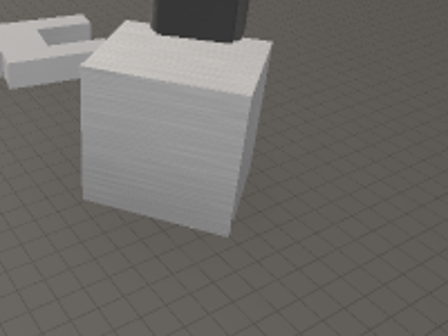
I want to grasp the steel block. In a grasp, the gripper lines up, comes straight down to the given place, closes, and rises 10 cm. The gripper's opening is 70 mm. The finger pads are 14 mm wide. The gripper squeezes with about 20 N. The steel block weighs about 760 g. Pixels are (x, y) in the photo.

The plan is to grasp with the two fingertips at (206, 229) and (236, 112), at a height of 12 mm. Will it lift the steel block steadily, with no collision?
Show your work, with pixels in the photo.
Way in: clear.
The fingers overlap it by 38 mm from their tips.
Width at the pads: 39 mm
Once gripped, the pads press on it head-on.
Weight: about 760 g
Center of mass: (174, 123), 20 mm horizontally from the middle of where it's gripped
The pads can hold that.
Answer: Yes.
